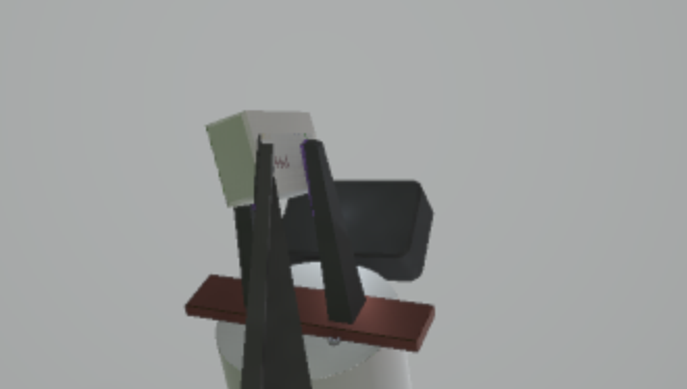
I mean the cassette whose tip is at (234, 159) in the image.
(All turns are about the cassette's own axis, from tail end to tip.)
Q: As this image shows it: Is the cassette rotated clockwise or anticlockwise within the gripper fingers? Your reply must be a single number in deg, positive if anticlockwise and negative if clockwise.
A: +20.6
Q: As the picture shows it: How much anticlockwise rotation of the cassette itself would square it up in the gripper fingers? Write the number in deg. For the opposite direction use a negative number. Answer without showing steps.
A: -20.6
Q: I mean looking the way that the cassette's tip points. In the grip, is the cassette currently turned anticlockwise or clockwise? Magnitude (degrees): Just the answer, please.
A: 20.6° clockwise
